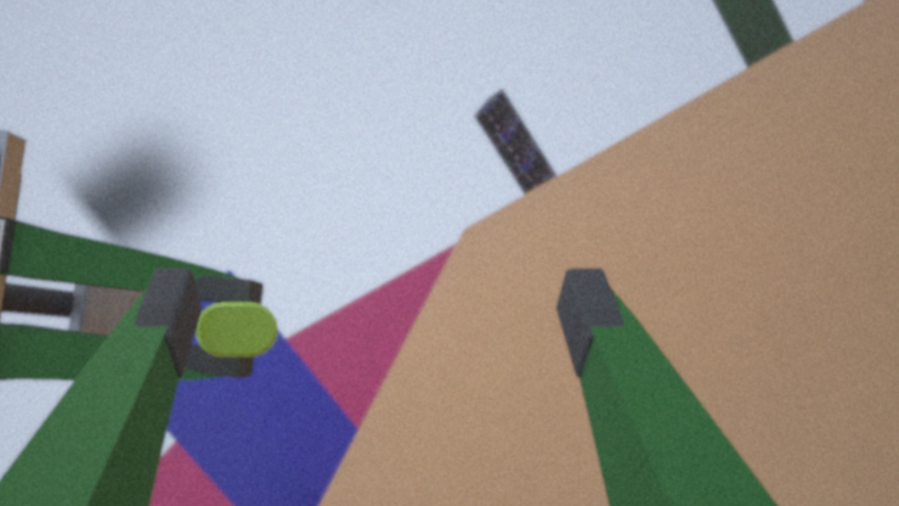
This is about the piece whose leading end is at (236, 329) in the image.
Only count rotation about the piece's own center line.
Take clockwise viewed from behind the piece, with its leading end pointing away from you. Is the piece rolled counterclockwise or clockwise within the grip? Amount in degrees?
7° clockwise
